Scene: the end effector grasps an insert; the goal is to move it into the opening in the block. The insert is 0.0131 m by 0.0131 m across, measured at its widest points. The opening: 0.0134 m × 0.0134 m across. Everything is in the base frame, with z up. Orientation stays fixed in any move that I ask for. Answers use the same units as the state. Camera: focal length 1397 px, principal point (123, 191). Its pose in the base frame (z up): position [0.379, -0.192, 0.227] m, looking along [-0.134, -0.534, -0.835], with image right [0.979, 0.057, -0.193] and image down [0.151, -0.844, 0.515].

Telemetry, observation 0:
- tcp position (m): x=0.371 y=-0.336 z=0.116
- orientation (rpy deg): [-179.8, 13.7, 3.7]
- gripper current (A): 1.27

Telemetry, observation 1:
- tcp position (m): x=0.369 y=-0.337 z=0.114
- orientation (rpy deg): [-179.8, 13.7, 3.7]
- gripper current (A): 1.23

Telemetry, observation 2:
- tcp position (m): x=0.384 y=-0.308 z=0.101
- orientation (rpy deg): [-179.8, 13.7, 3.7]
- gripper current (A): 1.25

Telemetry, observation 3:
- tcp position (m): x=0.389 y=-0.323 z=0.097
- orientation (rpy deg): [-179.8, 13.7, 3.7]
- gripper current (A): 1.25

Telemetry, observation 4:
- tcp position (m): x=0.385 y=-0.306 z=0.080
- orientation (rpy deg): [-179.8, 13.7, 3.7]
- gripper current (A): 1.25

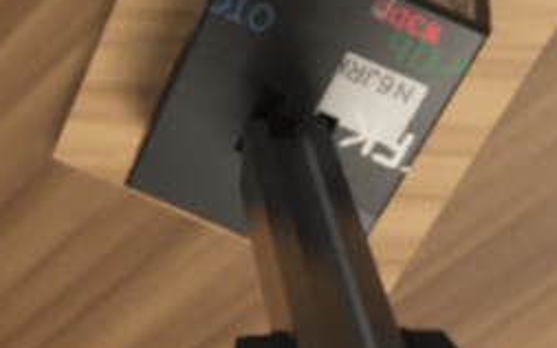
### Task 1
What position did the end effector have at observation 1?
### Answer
x=0.369 y=-0.337 z=0.114
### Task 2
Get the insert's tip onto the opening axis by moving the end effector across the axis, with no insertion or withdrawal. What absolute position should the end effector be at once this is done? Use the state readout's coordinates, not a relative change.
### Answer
x=0.385 y=-0.306 z=0.080
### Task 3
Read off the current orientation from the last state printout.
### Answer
[-179.8, 13.7, 3.7]
